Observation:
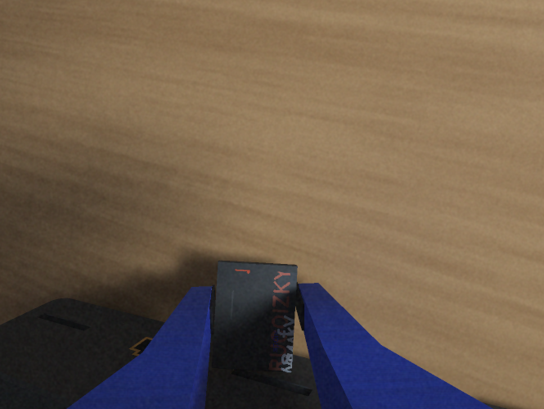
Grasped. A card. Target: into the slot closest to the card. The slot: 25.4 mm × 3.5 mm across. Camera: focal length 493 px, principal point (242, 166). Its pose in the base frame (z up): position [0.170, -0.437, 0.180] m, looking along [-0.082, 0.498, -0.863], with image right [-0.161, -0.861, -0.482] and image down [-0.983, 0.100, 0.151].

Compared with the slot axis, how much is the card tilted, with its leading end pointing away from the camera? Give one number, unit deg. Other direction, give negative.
-10
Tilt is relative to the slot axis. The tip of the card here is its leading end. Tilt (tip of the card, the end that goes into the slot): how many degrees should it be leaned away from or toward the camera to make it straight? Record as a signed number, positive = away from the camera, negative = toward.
10°
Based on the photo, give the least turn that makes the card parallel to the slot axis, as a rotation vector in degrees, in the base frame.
[-2, -11, 0]
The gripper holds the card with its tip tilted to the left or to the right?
The tip is tilted to the left.
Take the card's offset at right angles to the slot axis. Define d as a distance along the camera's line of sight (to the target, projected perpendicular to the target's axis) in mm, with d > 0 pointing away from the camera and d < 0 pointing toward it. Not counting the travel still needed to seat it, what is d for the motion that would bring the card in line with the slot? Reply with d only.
-1.6
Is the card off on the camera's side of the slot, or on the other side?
the other side
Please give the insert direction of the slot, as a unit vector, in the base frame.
[-0.99, 0.15, 0.00]
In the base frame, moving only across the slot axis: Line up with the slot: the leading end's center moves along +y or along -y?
-y
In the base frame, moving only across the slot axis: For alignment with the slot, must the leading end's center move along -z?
Yes
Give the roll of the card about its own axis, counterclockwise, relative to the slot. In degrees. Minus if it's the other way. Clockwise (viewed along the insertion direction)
29
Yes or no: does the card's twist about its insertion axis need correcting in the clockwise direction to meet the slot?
Yes
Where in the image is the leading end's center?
(251, 369)
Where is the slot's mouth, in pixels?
(270, 380)
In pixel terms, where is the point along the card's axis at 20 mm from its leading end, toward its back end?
(255, 302)
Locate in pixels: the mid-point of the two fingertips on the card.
(255, 295)
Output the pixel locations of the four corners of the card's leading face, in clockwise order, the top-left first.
(212, 365), (290, 370), (291, 372), (211, 368)
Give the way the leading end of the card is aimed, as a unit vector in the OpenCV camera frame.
[-0.06, 1.00, -0.02]
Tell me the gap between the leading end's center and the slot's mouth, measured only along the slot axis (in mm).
2.8
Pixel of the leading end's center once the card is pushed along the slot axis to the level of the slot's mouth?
(251, 377)
